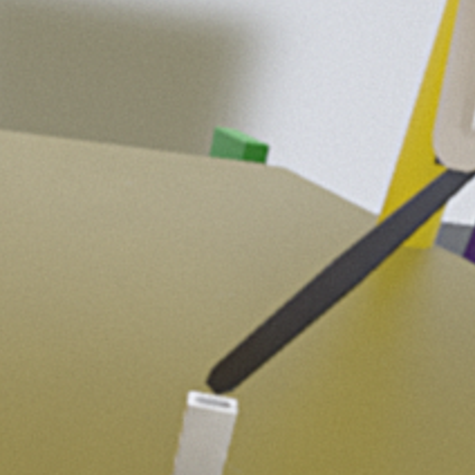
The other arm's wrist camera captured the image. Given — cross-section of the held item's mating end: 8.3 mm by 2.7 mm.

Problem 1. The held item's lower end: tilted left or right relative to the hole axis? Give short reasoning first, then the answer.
Lower end at (211, 388)
50 mm back along its center line: (365, 255)
If it were straight, that would be at (255, 196)
The difference has a component of 122.5 px right
At about 4.5 px/mm, that's 122.5 / 4.5 = 27.2 mm
Its top leans asin(27.2 / 50) = 33° that way, so its lower end points left
So: left
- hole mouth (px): (212, 402)
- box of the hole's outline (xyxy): [194, 396, 230, 408]
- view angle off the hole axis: 62°
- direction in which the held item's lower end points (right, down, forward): [-0.65, 0.62, 0.44]
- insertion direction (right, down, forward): [-0.15, 0.88, 0.45]
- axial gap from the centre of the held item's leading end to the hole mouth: 3.2 mm
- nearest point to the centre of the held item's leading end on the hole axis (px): (215, 391)
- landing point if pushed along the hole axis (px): (208, 399)
